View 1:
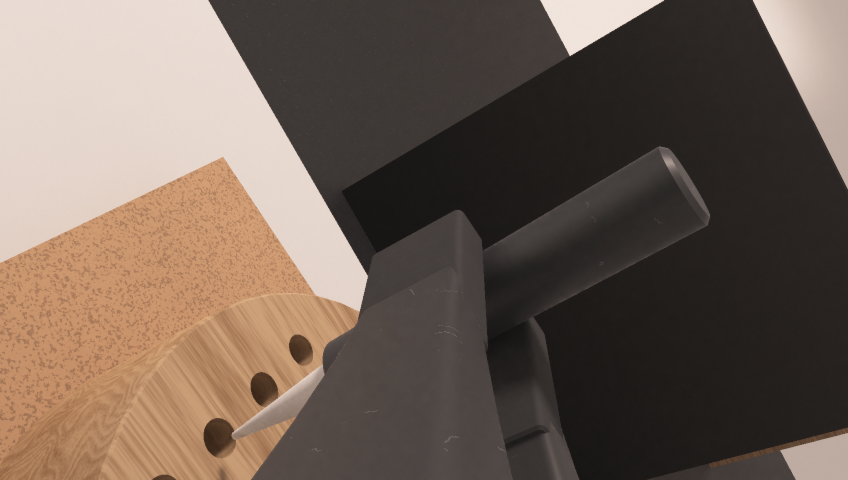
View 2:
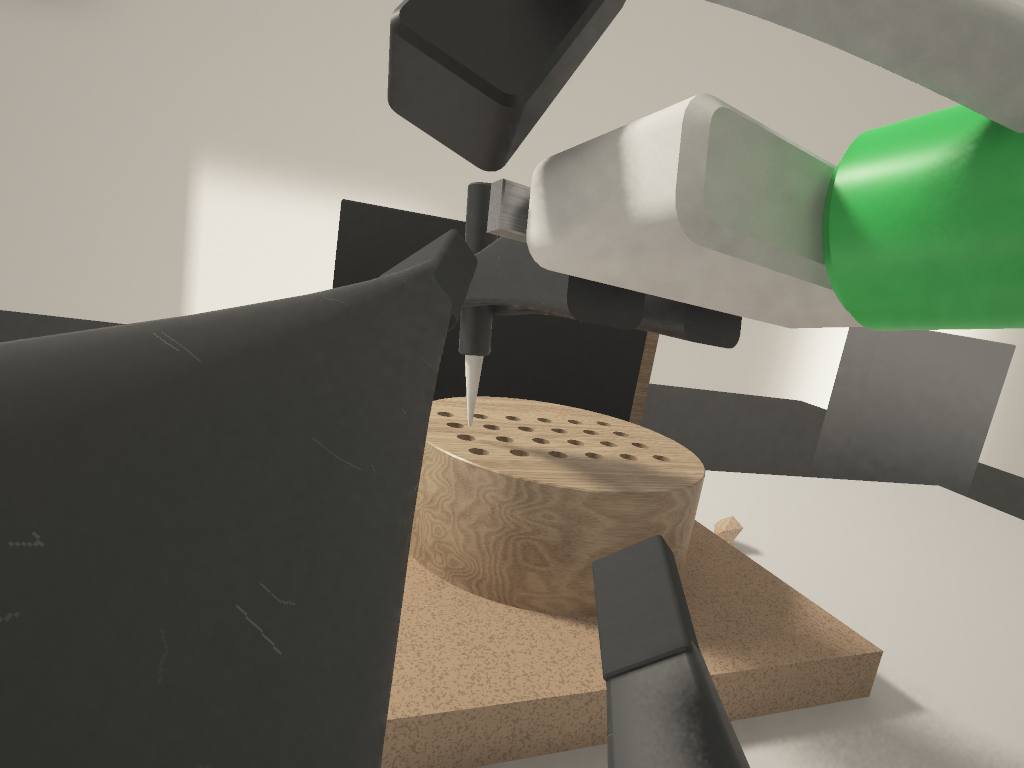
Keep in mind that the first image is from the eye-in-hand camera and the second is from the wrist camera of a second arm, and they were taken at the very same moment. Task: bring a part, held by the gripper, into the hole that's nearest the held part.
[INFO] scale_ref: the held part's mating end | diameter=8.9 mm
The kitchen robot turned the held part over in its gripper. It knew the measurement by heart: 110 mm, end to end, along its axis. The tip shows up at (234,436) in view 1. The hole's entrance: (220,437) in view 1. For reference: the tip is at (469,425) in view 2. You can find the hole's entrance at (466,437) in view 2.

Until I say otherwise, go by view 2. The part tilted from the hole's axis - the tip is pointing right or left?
Right

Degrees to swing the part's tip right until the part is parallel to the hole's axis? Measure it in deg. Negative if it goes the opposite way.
-5

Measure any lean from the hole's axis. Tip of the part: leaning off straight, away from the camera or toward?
Toward

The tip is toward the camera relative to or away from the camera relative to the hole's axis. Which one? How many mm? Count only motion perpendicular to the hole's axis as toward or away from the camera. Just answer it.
Toward, 2 mm
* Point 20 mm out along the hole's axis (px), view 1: (279,413)
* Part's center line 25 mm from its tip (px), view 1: (312,392)
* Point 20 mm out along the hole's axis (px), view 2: (472,397)
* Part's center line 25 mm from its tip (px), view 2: (473,373)
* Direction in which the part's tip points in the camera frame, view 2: [-0.07, 0.99, 0.15]
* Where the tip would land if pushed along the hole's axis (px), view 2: (467,438)
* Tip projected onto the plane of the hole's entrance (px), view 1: (216,443)

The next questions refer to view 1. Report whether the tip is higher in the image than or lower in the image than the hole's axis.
Lower
